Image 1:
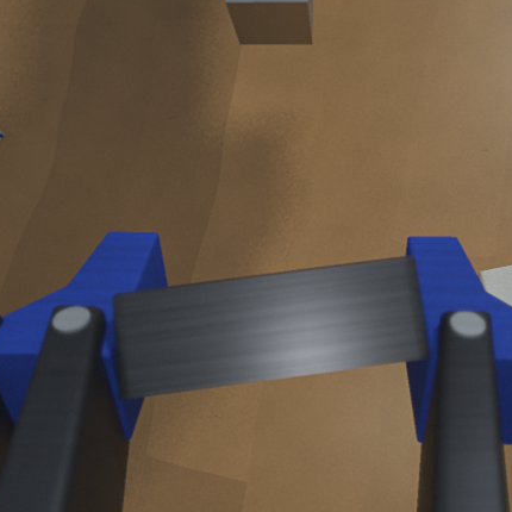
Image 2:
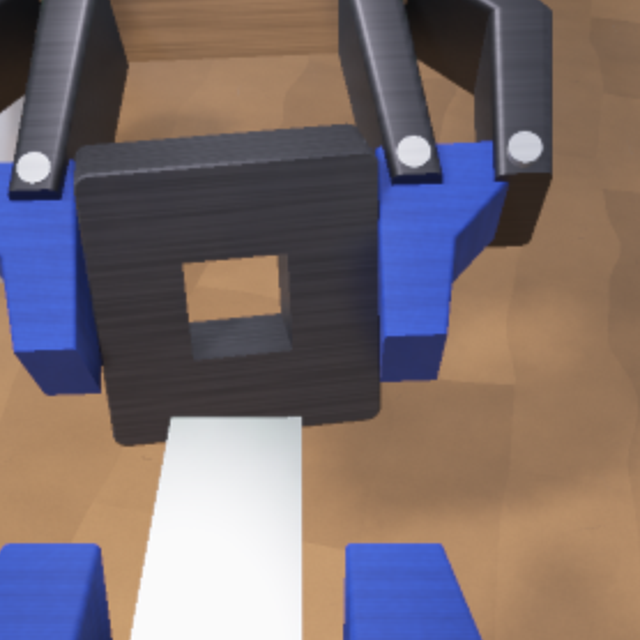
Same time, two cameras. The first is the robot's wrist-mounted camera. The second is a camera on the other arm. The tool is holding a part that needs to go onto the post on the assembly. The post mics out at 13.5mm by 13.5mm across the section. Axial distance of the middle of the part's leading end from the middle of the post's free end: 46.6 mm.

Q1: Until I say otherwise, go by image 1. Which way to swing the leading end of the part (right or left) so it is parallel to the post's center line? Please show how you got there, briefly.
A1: Leading end at [275, 291]
10 mm back along its center line: [282, 353]
If it were straight, that would be at [274, 353]
The difference has a component of 8.9 px right
At about 6.29 px/mm, that's 8.9 / 6.29 = 1.4 mm
Its rear end leans asin(1.4 / 10) = 8° that way, so its leading end points left
So: Right
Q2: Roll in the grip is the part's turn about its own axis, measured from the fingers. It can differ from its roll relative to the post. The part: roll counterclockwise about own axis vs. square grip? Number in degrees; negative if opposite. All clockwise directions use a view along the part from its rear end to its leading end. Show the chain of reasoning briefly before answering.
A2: Across its leading end, its midline runs from [151, 307] to [398, 275]
Square in the fingers, that would run from [151, 307] to [398, 275]
So it's rolled about 0°
So: 0
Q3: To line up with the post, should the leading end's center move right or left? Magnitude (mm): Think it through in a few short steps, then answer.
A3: Leading end at [275, 291], post at [271, 24]
Gap along the axis ≈ 46.6 mm
Pushed straight on, it lands at [283, 29]
Its miss has a component of 11.8 px right
Scale that way ≈ 5.73 px/mm
Offset = 11.8 / 5.73 = 2.1 mm
So: Left, 2.1 mm
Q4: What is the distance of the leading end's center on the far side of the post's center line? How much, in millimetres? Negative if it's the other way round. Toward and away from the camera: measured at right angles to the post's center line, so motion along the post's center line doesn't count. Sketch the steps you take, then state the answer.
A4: Image 1: leading end at [275, 291], post at [271, 24]
Image 2: leading end at [239, 308], post at [238, 472]
Let g be the gap along the axis, d the offset away from image 1's camera, and s the offset to the right in image 1
s ≈ 2.1 mm
In image 1 it looks 40.6 mm out along the axis: 0.86 g + 0.51 d - 0.01 s = 40.6
In image 2 it looks 22.9 mm out along the axis: 0.52 g - 0.83 d - 0.2 s = 22.9
Solving: g = 46.6 mm, d = 1.1 mm
So: 1.1
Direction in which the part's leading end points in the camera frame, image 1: [-0.13, -0.98, 0.18]
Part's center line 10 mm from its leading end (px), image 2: [232, 281]
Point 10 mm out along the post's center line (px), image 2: [242, 427]
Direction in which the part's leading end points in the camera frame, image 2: [0.16, 0.58, -0.80]
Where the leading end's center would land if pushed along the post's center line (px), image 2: [221, 484]
